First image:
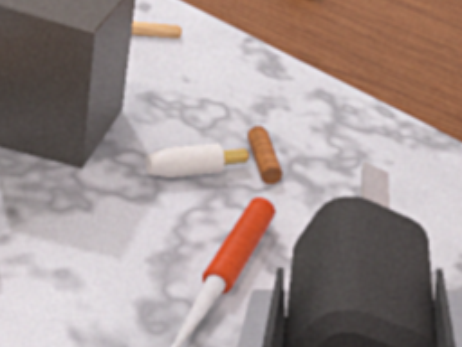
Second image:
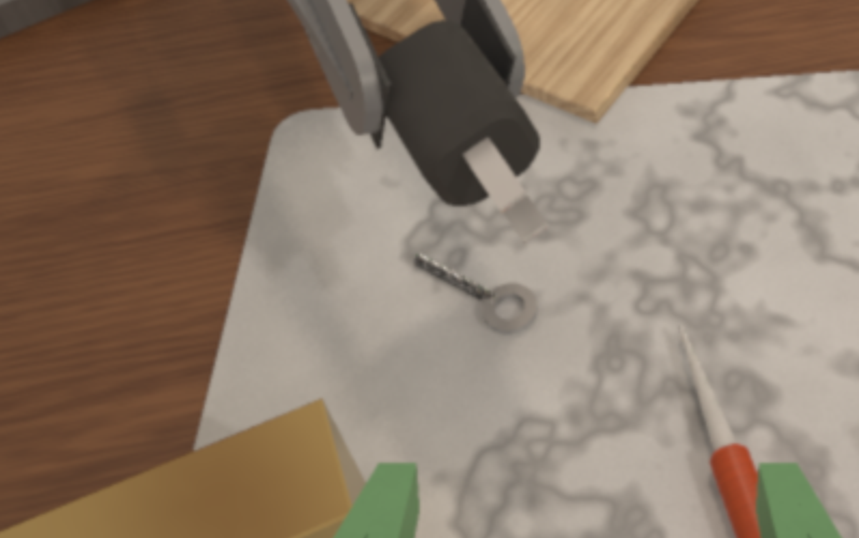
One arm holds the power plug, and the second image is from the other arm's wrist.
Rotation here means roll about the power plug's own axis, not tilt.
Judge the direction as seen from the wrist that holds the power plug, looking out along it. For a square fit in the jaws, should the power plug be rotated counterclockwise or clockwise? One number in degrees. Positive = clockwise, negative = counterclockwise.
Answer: -29
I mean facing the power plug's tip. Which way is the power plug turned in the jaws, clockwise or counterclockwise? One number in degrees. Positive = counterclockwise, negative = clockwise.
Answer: 29
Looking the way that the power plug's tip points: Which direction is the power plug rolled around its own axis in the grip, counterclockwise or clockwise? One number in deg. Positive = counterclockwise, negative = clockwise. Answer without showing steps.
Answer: -29
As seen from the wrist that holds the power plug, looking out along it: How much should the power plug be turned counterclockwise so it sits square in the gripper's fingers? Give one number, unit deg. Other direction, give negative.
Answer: 29
